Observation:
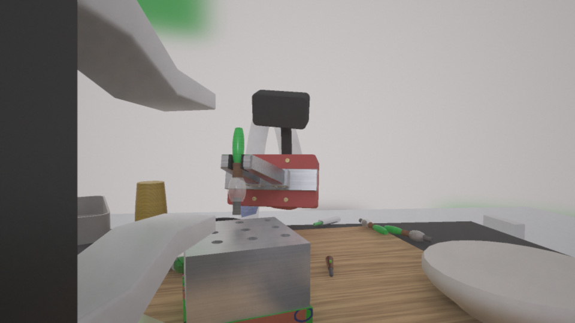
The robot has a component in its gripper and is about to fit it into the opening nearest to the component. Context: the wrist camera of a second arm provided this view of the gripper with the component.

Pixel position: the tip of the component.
[236, 214]
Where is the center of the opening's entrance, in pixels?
[239, 222]
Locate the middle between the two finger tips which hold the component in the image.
[235, 161]
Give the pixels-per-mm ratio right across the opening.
1.4
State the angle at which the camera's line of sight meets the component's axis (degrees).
88
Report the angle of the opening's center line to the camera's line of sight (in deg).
76
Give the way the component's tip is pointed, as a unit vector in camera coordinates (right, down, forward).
[0.00, 0.99, -0.14]
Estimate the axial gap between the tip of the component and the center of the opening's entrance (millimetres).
5.9
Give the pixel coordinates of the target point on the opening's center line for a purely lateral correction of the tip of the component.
[239, 214]
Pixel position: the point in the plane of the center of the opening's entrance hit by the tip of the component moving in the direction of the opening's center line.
[236, 223]
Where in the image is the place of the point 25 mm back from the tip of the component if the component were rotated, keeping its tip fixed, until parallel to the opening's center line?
[236, 179]
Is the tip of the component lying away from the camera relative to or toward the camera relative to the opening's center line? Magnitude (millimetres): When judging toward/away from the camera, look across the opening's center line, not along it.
Hard to tell from this view: probably between 10.0 mm toward and 3.0 mm away. I'd look again from closer, or from another side.
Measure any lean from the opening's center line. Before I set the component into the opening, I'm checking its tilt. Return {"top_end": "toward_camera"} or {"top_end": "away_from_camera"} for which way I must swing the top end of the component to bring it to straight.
{"top_end": "toward_camera"}
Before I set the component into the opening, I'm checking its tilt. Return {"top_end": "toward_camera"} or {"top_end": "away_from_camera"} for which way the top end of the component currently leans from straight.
{"top_end": "away_from_camera"}
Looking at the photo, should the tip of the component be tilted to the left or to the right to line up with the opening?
To the right.
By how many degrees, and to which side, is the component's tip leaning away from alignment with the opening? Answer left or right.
2 degrees, left
